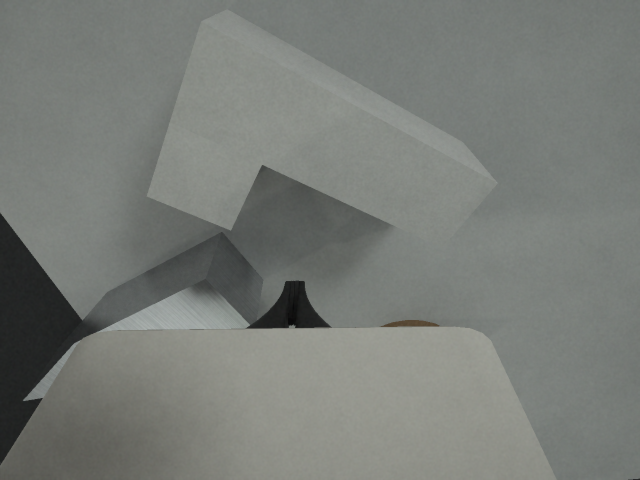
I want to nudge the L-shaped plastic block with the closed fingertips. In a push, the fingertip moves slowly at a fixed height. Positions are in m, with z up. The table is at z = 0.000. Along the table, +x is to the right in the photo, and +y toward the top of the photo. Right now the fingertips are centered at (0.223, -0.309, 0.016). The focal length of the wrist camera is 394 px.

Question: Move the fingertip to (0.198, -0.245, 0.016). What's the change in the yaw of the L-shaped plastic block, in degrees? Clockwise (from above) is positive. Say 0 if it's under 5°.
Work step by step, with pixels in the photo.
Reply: The push goes from (295, 283) to (216, 140).
In the photo, it goes mostly up.
The center of mass is at (311, 139).
The push's line passes left of the center of mass.
Pushing up, left of the center of mass, turns it clockwise.
Answer: 32

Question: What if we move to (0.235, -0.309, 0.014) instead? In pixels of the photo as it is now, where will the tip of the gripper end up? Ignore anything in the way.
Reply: (323, 280)
